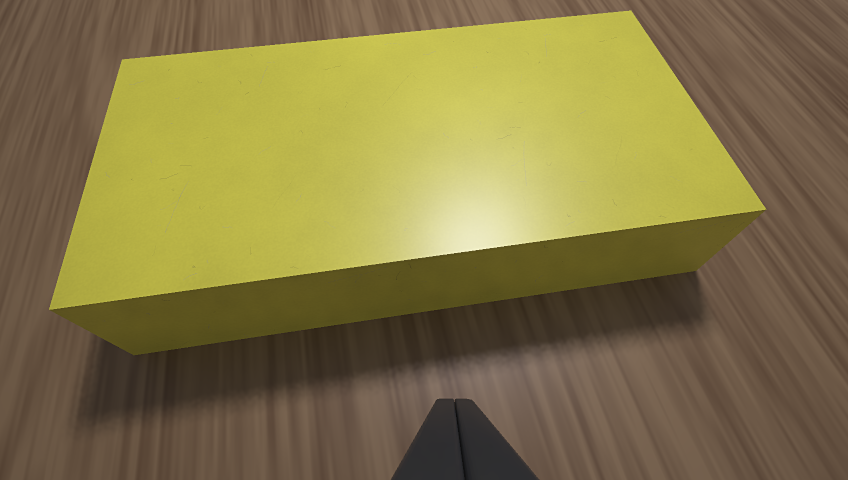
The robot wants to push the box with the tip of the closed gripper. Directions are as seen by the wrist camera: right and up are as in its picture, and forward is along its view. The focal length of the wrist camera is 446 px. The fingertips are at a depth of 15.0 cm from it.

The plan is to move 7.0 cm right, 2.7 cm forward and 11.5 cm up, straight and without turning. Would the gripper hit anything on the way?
Yes

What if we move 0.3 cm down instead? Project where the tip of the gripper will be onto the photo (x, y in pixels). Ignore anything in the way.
(454, 413)

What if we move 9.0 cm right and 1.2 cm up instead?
(723, 367)

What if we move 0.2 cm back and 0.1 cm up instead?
(454, 402)
